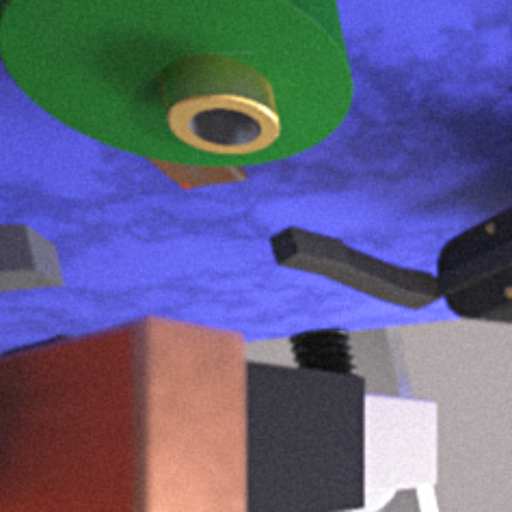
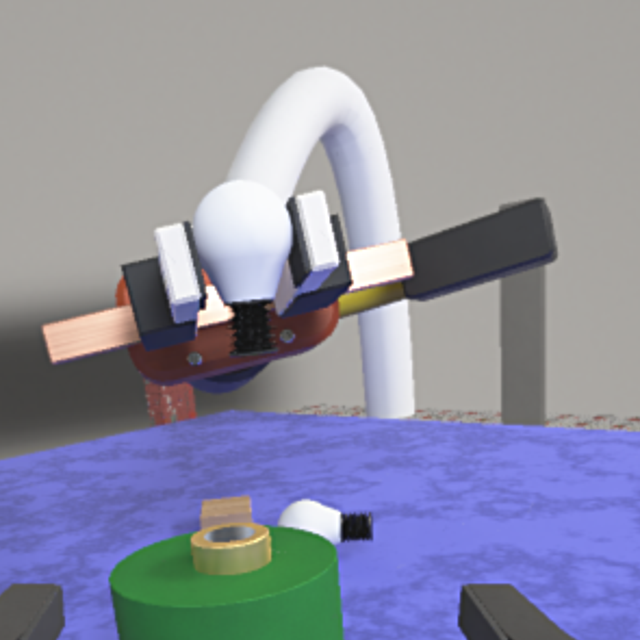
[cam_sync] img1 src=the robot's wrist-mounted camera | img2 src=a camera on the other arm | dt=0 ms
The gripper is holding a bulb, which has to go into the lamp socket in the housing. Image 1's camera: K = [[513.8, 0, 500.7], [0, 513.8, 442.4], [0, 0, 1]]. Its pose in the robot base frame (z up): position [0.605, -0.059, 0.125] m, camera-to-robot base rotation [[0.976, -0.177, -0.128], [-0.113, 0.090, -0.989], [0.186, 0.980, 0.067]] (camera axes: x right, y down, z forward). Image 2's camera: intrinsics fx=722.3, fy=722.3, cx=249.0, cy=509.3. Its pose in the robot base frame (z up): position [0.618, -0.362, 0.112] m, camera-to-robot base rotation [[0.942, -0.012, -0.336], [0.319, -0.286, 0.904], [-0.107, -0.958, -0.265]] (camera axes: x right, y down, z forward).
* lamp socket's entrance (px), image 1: (226, 128)
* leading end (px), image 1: (319, 334)
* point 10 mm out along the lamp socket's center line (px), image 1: (235, 172)
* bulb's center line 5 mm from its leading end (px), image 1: (323, 356)
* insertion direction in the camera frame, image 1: [-0.19, -0.98, -0.07]
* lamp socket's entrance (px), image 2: (229, 534)
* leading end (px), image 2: (253, 354)
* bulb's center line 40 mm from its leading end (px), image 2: (237, 195)
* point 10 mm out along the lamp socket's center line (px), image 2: (225, 501)
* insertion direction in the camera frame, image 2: [0.11, 0.96, 0.27]
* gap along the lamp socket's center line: 5.05 cm
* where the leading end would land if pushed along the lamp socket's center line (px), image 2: (272, 531)
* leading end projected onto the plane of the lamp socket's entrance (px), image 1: (271, 109)
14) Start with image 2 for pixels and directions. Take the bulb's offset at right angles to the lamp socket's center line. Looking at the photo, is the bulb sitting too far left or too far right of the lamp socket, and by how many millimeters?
Too far right, 12.4 mm
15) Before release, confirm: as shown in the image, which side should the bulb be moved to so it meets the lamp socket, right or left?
Left
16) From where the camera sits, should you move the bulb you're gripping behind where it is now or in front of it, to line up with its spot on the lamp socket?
Behind
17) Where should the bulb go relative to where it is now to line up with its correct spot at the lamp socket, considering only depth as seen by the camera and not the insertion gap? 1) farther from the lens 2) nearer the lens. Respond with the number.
1
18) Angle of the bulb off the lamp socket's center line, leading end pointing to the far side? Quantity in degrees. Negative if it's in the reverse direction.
0
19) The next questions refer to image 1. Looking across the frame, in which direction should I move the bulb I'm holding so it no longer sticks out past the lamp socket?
To the left.
